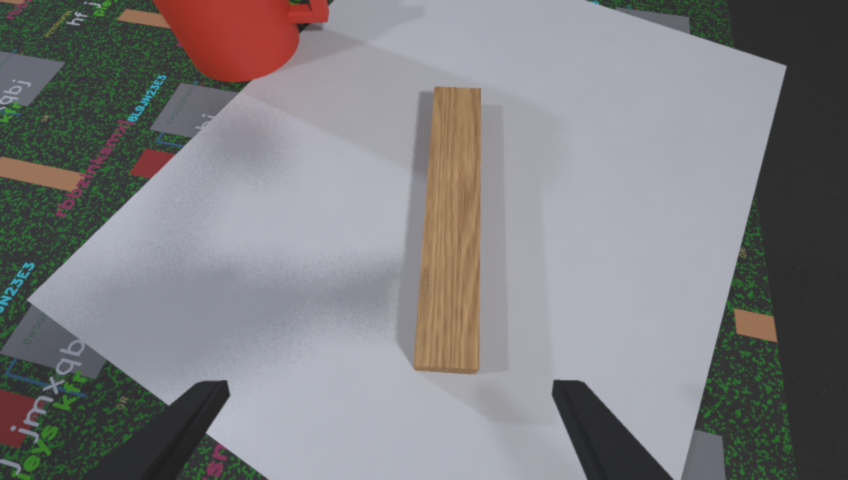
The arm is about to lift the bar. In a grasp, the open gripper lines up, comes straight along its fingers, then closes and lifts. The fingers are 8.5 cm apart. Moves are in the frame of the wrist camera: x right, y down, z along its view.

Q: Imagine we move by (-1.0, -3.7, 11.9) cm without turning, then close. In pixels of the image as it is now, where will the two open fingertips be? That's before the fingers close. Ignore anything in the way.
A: (316, 242) and (466, 242)

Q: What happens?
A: A finger hits the bar on the way in.

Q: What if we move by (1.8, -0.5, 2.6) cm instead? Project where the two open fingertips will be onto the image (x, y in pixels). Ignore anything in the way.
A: (323, 342) and (580, 342)

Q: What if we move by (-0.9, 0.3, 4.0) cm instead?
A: (260, 355) and (492, 354)

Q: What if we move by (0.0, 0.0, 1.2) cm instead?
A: (249, 371) and (538, 371)

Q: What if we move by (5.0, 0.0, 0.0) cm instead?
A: (419, 387) and (742, 386)

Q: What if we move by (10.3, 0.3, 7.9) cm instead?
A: (534, 329) and (718, 328)

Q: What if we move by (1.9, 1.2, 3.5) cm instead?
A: (331, 385) and (573, 384)

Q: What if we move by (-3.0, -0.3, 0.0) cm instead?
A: (115, 376) and (436, 375)
